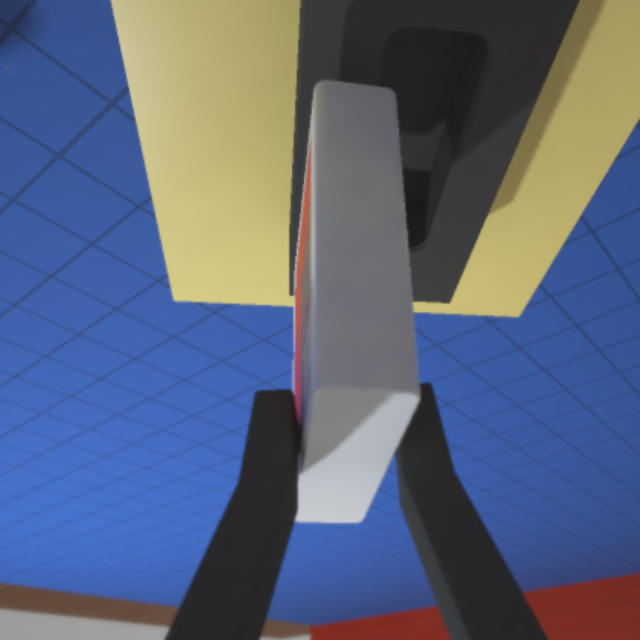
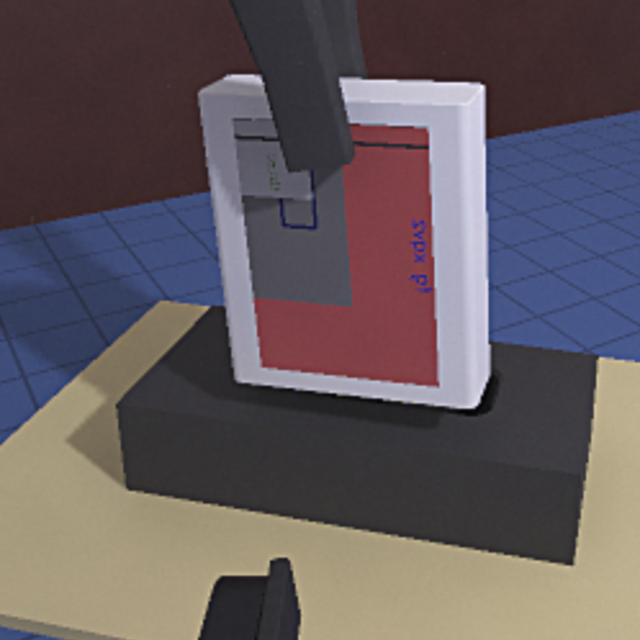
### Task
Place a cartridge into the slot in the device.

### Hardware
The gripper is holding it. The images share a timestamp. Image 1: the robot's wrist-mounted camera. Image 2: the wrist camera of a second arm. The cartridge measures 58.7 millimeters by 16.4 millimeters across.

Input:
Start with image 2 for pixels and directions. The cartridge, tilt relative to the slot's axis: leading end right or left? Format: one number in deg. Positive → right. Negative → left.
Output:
+3
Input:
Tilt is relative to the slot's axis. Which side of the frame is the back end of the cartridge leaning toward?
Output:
Left
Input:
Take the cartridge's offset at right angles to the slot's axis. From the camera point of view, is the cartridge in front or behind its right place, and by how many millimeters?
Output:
In front, 17 mm
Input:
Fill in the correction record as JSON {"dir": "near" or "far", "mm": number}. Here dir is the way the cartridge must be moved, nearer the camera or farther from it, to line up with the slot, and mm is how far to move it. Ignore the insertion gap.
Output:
{"dir": "far", "mm": 17}
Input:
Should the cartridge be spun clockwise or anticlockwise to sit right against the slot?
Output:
anticlockwise
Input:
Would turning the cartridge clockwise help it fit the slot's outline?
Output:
No.
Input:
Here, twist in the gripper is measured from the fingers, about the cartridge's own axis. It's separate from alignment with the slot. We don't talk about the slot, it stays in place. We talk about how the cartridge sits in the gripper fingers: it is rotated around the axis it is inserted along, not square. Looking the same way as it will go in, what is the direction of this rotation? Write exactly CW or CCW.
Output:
CW
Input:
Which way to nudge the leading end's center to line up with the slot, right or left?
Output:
right
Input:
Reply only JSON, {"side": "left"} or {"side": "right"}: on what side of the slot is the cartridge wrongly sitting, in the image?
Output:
{"side": "left"}
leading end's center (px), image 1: [337, 198]
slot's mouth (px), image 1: [410, 160]
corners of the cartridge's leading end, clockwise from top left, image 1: [315, 77], [398, 88], [353, 284], [293, 279]
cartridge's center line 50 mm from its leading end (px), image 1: [342, 381]
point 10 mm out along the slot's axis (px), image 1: [413, 192]
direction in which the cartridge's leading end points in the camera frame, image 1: [-0.03, -0.90, 0.43]
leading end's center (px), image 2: [361, 376]
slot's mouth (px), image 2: [372, 374]
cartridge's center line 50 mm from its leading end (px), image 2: [347, 176]
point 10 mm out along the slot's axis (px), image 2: [372, 340]
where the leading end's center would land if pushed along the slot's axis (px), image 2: [362, 415]
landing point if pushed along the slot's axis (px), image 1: [336, 164]
